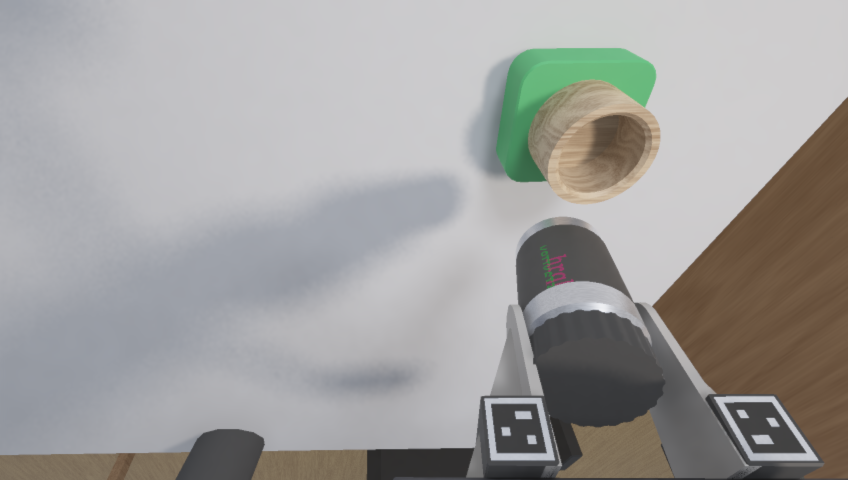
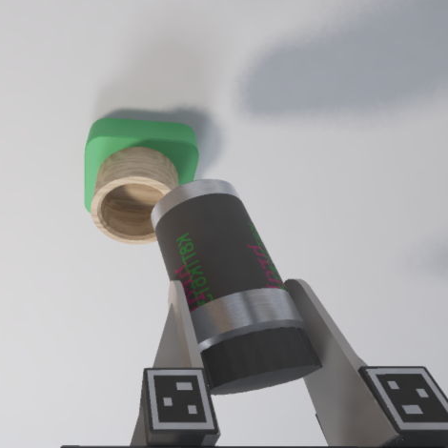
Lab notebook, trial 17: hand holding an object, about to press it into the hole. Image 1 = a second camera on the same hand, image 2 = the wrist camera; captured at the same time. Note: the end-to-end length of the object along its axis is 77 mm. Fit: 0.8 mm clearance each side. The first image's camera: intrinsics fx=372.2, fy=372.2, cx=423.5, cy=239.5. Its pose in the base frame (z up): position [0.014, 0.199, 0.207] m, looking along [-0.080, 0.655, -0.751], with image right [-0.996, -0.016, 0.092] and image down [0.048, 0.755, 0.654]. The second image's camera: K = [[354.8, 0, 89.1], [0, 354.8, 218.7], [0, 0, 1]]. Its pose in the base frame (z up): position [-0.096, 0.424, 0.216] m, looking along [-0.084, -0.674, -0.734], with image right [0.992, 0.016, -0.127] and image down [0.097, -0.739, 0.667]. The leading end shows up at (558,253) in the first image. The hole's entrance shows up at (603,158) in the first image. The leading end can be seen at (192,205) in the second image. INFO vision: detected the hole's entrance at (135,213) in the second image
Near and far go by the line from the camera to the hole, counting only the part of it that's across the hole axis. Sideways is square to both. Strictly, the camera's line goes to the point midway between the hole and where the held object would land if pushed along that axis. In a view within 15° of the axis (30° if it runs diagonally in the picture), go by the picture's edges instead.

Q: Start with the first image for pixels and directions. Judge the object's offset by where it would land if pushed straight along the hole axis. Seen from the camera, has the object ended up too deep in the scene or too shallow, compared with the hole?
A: Too deep
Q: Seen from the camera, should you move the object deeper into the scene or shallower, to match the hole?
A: Shallower
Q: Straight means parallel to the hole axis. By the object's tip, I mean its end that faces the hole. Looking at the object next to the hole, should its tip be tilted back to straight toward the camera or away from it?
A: Its tip should be tilted back toward the camera.
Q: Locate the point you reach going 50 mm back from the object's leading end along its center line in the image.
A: (576,324)
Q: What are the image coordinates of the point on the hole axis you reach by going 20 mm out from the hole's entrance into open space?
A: (623,181)
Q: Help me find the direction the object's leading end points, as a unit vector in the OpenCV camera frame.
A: [0.18, -0.48, 0.86]
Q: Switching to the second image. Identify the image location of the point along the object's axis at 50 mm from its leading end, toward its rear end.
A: (232,306)
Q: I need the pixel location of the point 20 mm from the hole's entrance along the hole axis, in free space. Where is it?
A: (133,237)
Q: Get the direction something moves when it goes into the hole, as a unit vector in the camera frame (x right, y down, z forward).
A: [0.13, -0.67, 0.73]
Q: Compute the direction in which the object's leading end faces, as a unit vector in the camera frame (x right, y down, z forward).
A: [-0.15, -0.80, 0.58]
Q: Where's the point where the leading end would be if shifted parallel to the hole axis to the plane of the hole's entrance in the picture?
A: (187,170)
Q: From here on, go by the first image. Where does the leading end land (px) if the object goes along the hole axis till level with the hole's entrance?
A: (538,216)
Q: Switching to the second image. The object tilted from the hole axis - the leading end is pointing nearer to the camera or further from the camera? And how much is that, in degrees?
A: nearer, 14 degrees
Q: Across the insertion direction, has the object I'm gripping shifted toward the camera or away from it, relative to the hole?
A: It has shifted toward the camera.
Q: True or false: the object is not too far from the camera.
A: True
